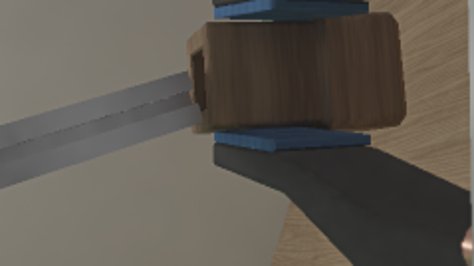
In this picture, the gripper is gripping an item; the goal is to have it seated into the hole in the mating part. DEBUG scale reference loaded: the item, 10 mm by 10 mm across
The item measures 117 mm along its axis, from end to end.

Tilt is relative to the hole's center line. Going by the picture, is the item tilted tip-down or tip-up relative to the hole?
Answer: tip-up

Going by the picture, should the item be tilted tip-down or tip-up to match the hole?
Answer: tip-down

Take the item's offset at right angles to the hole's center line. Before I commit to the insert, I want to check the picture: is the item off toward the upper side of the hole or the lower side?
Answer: It's off toward the lower side in the picture.

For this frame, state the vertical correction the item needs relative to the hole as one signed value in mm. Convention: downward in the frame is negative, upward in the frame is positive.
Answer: +3.5 mm

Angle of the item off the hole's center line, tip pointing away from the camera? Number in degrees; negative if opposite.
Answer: 8.8

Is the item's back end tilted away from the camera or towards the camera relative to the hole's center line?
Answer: Towards
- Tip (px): (187, 99)
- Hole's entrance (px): (198, 80)
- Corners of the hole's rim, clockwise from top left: (190, 56), (202, 46), (206, 107), (193, 113)
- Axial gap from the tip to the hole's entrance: 2.3 mm
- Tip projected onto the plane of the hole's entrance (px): (199, 98)
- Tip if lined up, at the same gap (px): (186, 81)
